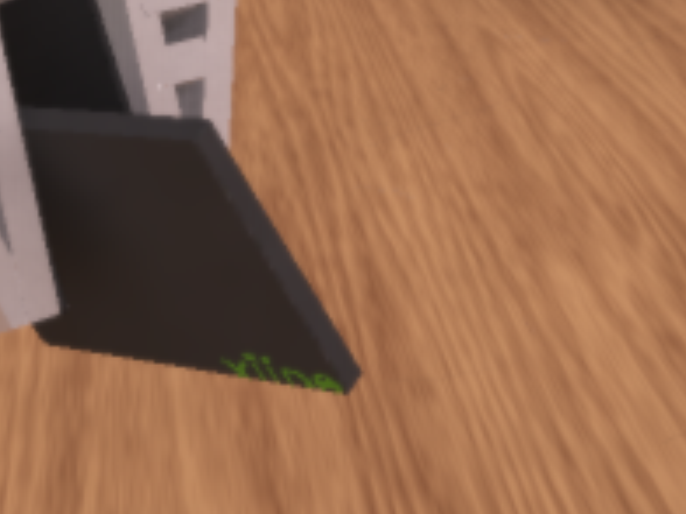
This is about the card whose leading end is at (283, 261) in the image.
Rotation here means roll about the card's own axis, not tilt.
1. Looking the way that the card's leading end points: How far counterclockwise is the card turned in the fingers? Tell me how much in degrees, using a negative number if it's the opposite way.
-31
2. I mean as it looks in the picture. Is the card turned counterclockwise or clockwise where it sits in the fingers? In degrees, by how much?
counterclockwise, 31°
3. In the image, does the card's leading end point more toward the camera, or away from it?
toward
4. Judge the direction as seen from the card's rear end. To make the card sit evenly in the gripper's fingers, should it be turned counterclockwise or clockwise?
counterclockwise
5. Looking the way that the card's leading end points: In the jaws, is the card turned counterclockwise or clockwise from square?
clockwise
